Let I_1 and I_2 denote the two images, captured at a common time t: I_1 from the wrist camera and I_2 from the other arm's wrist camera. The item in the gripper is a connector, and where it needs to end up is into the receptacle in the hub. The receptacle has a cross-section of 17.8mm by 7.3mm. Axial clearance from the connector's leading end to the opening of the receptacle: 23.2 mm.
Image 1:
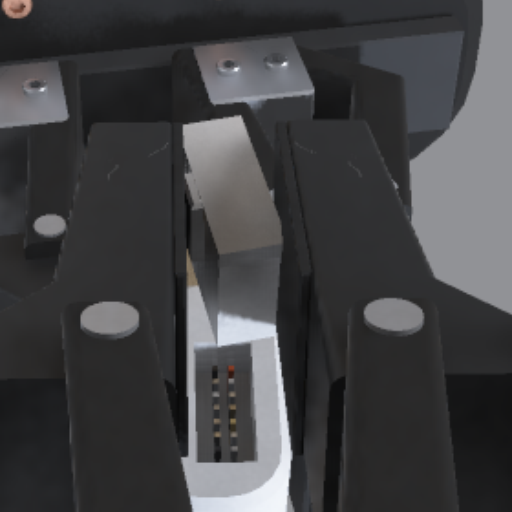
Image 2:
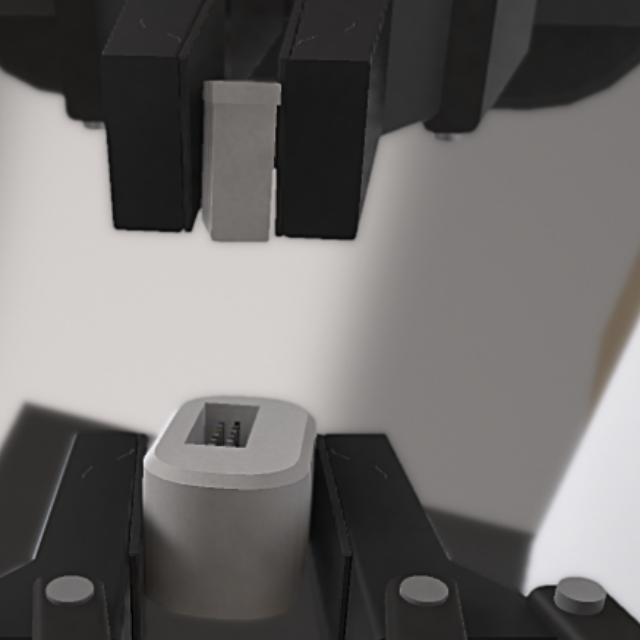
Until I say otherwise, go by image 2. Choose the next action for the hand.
Roll the connector 12° clockwise, as seen from its rear end. Then slide it straight in.
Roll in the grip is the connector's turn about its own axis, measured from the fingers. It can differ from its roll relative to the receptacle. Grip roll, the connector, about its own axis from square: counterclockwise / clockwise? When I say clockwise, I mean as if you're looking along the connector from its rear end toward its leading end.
Counterclockwise
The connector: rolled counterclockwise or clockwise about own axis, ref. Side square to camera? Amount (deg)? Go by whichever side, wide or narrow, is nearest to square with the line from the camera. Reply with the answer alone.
Counterclockwise, 6°
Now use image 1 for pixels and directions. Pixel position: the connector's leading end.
x=227, y=283
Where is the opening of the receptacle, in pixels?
x=224, y=400
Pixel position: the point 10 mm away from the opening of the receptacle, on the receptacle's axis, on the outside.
x=226, y=352
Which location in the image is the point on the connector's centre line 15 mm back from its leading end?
x=230, y=190
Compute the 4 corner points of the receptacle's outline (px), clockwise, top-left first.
x=194, y=343, x=251, y=342, x=257, y=462, x=196, y=462
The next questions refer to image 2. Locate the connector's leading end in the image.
x=233, y=232
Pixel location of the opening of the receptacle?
x=224, y=423
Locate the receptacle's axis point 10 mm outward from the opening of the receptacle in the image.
x=227, y=344
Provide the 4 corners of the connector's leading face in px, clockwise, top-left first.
x=200, y=222, x=252, y=223, x=269, y=243, x=210, y=242
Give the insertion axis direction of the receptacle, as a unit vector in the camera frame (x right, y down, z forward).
[-0.02, 0.92, 0.38]
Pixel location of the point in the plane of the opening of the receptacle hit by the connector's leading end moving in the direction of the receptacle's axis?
x=226, y=423
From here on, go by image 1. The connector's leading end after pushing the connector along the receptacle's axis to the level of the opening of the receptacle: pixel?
x=223, y=402
